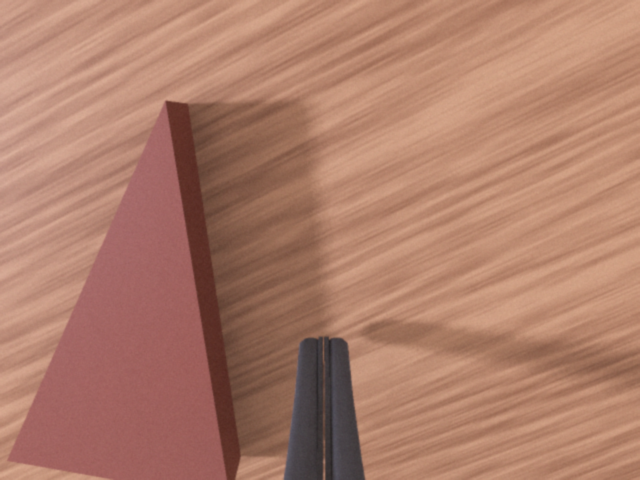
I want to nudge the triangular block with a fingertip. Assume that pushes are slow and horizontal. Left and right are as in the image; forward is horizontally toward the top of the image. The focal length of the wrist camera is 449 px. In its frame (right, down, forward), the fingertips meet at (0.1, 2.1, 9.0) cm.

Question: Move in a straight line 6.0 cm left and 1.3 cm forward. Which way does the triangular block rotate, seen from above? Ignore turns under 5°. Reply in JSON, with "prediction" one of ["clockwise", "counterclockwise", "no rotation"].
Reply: {"prediction": "counterclockwise"}

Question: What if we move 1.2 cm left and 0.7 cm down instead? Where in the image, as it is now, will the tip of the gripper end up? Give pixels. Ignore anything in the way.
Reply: (267, 329)

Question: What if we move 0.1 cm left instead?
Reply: (317, 344)

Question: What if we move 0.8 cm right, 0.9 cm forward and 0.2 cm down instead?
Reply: (364, 300)
